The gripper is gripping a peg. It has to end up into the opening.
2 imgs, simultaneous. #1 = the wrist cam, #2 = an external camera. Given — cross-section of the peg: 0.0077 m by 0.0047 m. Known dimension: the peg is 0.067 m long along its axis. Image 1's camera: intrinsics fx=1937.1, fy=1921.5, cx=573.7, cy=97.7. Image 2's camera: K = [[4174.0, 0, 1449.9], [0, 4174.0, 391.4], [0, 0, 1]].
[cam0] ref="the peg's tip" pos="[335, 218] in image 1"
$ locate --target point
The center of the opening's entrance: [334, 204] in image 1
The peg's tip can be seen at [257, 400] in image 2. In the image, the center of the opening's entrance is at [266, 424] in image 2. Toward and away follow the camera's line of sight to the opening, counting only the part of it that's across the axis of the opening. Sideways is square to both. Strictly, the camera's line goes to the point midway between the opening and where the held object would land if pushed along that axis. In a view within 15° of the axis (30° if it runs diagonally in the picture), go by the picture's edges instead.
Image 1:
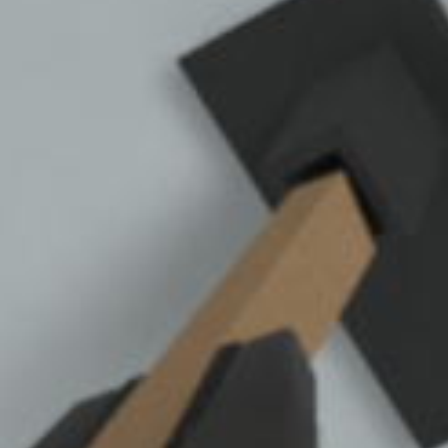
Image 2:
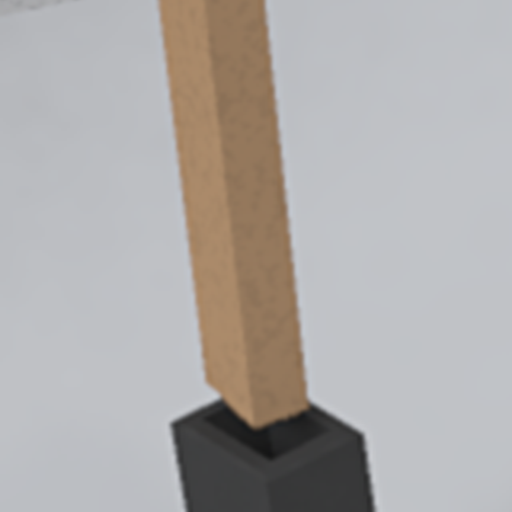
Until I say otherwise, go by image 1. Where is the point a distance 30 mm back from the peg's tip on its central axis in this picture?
[262, 327]

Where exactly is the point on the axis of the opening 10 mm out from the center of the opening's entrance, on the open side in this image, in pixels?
[317, 239]

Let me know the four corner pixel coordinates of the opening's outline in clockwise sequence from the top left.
[281, 178], [337, 148], [387, 230], [332, 260]

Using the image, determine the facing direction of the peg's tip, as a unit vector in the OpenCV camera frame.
[0.06, -0.21, 0.98]

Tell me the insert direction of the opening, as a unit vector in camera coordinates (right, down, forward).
[0.02, -0.24, 0.97]

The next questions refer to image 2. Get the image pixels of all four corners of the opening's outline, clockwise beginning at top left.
[201, 418], [262, 388], [331, 430], [270, 461]

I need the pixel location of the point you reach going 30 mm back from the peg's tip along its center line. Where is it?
[219, 66]

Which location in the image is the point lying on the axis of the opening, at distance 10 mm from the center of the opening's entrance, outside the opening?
[248, 316]

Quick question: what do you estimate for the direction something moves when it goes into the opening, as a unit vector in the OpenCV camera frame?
[-0.02, 0.83, 0.55]

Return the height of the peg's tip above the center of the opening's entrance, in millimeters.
1.9 mm

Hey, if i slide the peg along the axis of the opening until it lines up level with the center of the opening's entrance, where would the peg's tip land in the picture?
[261, 420]

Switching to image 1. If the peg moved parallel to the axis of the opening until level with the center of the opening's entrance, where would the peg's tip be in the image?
[338, 211]

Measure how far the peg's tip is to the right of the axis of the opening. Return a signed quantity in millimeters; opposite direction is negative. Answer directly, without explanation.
+0.6

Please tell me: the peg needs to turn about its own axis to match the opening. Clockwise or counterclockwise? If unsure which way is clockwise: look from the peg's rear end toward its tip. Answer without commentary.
Counterclockwise

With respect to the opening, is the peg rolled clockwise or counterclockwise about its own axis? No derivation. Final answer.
Clockwise

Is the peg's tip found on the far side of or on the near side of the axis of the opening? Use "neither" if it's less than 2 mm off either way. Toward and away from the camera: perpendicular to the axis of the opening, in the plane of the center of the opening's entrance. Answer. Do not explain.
neither
